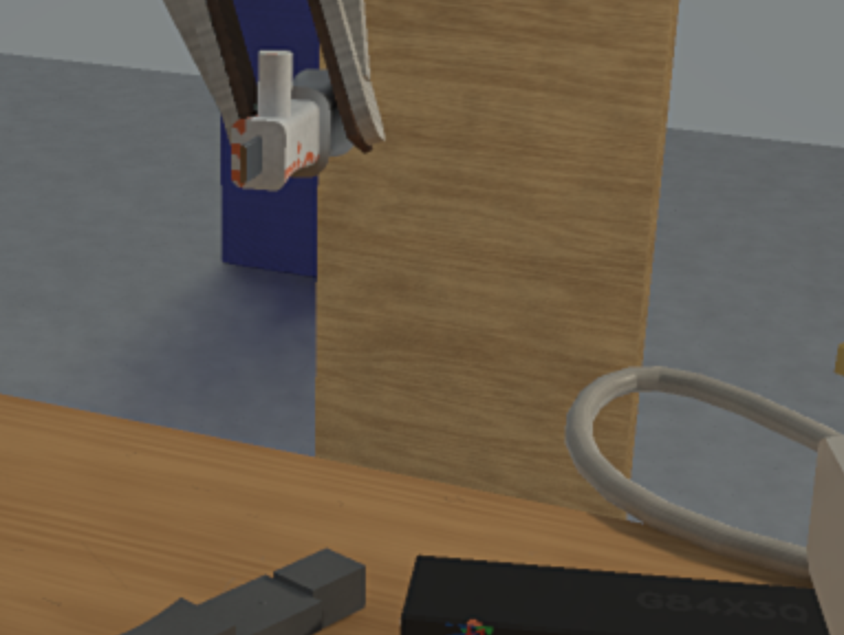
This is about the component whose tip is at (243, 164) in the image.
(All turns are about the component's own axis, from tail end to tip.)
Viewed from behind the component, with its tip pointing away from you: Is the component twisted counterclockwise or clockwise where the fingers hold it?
counterclockwise
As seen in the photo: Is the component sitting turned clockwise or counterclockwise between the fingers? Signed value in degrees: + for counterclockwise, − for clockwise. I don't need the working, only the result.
-21
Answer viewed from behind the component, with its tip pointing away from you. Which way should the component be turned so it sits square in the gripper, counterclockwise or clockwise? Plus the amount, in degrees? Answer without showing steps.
clockwise, 21°
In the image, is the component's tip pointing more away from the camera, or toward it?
toward
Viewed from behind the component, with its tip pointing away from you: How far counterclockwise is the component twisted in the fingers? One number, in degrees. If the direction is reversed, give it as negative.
21
